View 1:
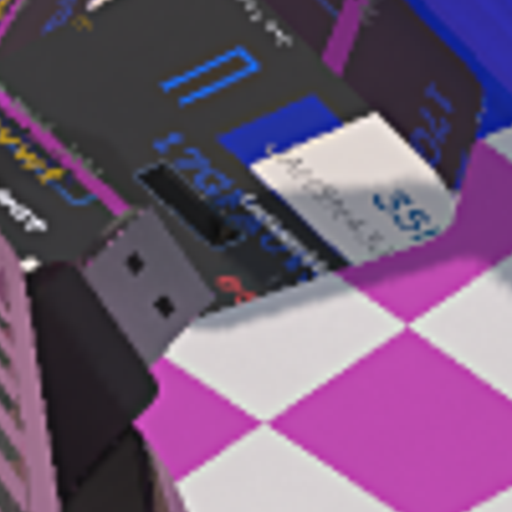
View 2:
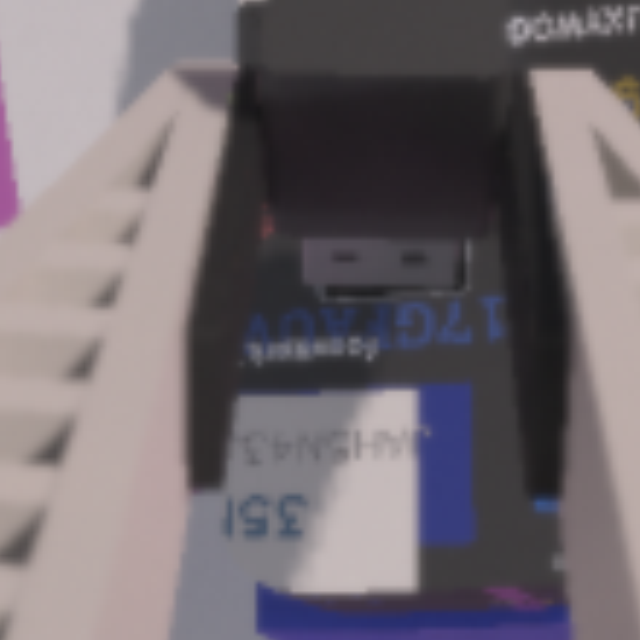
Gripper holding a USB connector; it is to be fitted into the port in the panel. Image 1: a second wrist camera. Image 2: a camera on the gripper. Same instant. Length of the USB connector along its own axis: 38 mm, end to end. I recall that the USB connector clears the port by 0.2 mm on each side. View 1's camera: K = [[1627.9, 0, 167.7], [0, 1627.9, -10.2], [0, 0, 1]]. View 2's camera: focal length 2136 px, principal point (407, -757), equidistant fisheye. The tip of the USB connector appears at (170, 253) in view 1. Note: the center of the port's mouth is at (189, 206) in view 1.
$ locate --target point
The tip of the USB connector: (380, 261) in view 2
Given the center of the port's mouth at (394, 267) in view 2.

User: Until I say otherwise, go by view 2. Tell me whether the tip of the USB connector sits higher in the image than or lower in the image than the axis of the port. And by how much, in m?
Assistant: lower, 0.0017 m
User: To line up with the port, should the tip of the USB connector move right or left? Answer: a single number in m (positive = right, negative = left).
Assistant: -0.0008
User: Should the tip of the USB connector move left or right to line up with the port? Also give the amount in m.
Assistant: left, 0.0008 m
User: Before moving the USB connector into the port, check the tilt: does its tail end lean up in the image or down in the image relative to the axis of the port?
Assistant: up
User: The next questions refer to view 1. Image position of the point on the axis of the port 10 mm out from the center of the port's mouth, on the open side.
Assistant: (157, 279)
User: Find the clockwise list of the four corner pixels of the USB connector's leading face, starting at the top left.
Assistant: (124, 209), (150, 201), (216, 297), (190, 303)
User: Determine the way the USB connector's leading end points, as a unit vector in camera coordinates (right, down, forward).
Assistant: [0.59, -0.50, 0.64]
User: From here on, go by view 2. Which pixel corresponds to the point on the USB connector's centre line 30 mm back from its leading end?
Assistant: (384, 85)
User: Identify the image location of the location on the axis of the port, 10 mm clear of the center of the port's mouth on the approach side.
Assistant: (362, 235)
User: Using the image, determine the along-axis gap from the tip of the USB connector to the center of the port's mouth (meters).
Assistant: 0.0078 m
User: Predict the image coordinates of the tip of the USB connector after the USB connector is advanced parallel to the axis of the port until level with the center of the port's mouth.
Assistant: (404, 286)
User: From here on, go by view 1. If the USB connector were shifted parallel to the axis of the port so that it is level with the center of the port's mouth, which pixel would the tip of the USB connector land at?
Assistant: (195, 196)
